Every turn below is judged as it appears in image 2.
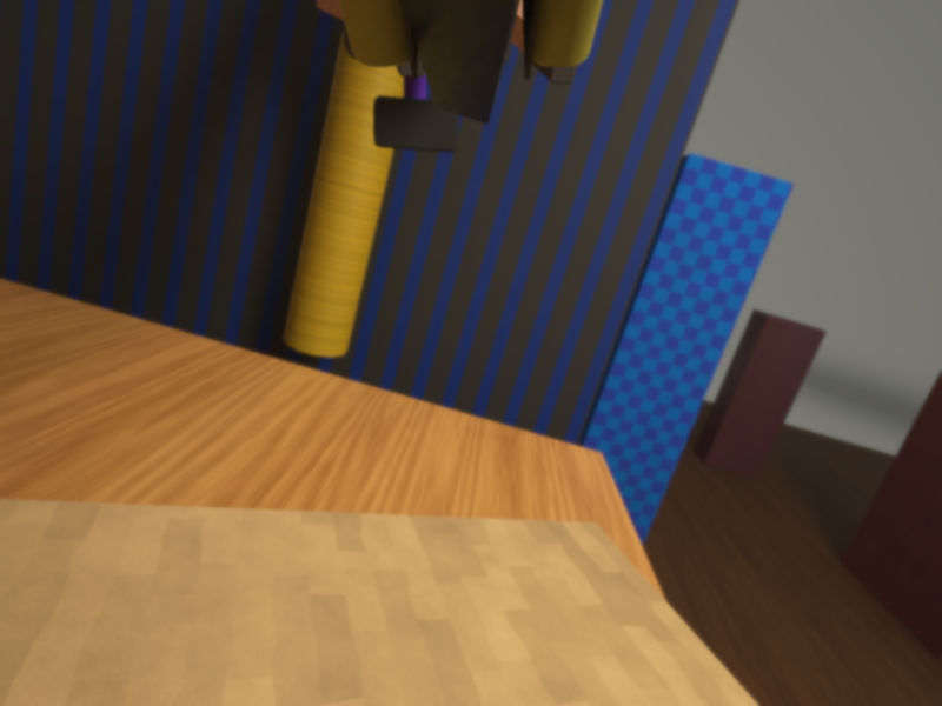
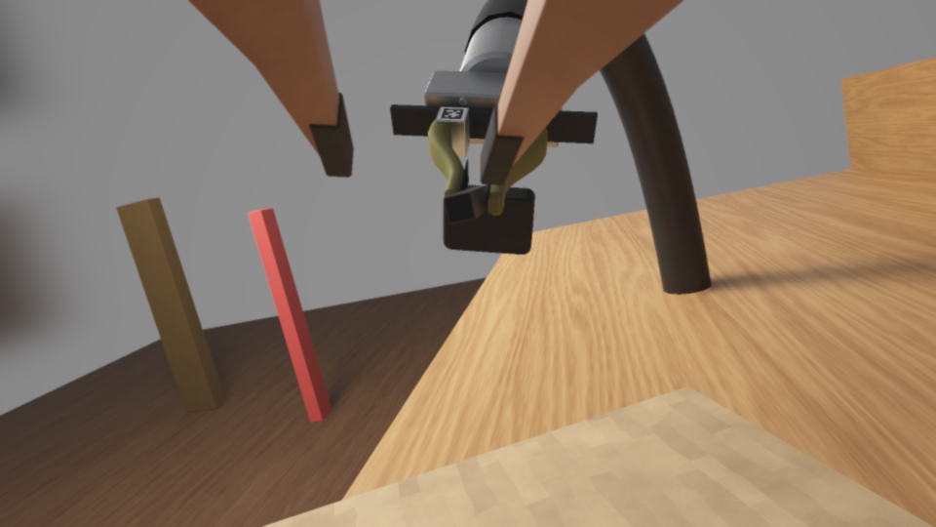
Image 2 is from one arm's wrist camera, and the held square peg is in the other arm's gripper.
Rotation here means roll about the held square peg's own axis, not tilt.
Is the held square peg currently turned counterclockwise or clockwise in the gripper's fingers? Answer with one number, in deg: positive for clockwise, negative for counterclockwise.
-16.0

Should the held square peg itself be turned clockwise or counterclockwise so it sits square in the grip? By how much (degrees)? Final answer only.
clockwise, 16.0 degrees
